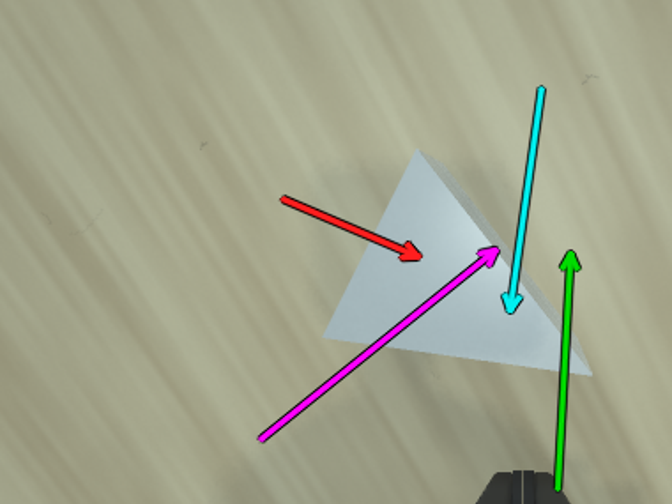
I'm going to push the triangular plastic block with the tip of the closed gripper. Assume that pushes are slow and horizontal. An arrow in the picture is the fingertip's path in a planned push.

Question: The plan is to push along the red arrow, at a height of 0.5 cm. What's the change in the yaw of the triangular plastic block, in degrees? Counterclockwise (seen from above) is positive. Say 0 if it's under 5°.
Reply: 0
